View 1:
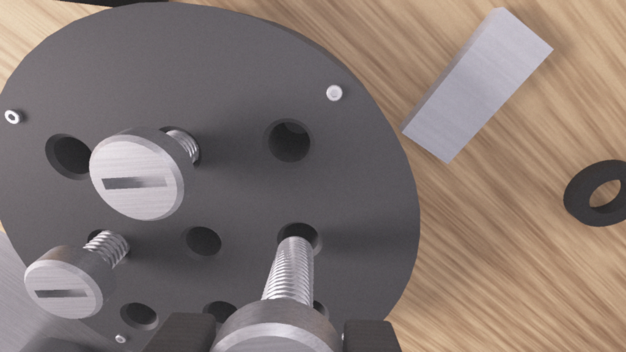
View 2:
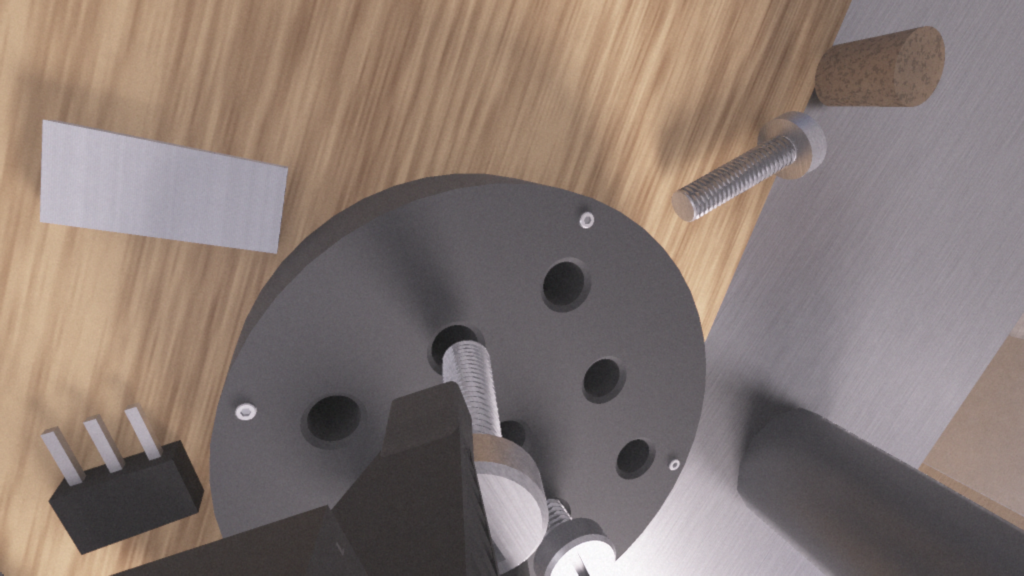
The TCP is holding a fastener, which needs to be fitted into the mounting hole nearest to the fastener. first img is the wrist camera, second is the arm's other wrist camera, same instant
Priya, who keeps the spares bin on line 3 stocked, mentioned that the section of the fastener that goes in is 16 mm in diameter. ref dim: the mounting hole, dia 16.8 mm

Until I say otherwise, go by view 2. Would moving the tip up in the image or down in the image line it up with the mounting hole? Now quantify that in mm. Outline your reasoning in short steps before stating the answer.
Tip at [466, 360], mounting hole at [456, 349]
Gap along the axis ≈ 7.4 mm
Pushed straight in, it lands at [460, 352]
Its miss has a component of 2.7 px down in the image
Scale that way ≈ 2.68 px/mm
Offset = 2.7 / 2.68 = 1.0 mm
Answer: up, 1.0 mm
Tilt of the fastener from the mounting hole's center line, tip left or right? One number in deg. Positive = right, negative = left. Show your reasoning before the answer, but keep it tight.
Tip at [466, 360]
20 mm back along its center line: [468, 392]
If it were straight, that would be at [486, 388]
The difference has a component of 17.6 px left
At about 3.29 px/mm, that's 17.6 / 3.29 = 5.3 mm
Its rear end leans asin(5.3 / 20) = 15° that way, so its tip points right
Answer: 15
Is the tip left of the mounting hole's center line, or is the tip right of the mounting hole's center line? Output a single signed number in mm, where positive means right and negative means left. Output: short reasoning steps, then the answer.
Tip at [466, 360], mounting hole at [456, 349]
Gap along the axis ≈ 7.4 mm
Pushed straight in, it lands at [460, 352]
Its miss has a component of 3.5 px right
Scale that way ≈ 2.85 px/mm
Offset = 3.5 / 2.85 = 1.2 mm
Answer: 1.2
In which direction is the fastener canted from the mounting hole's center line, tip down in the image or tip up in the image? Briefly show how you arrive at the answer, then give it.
Tip at [466, 360]
20 mm back along its center line: [468, 392]
If it were straight, that would be at [486, 388]
The difference has a component of 2.7 px down in the image
At about 3.04 px/mm, that's 2.7 / 3.04 = 0.9 mm
Its rear end leans asin(0.9 / 20) = 3° that way, so its tip points up in the image
Answer: up
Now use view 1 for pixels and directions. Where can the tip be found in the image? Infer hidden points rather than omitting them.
[295, 253]
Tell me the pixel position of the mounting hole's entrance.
[300, 241]
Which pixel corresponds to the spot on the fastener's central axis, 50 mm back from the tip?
[282, 328]
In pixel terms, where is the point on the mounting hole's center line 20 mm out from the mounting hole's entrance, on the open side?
[295, 272]
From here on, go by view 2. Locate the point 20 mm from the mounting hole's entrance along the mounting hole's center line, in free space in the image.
[474, 374]
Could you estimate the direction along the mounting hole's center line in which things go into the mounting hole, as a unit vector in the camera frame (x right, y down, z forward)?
[-0.37, -0.28, 0.89]
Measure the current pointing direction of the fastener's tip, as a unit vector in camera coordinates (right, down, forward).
[-0.11, -0.34, 0.94]
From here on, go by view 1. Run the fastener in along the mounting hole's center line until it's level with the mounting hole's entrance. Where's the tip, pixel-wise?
[297, 242]
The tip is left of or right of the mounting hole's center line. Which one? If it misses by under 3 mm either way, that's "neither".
neither
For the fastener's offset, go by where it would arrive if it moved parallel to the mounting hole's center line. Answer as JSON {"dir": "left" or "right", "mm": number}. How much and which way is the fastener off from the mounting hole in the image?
{"dir": "left", "mm": 1.2}
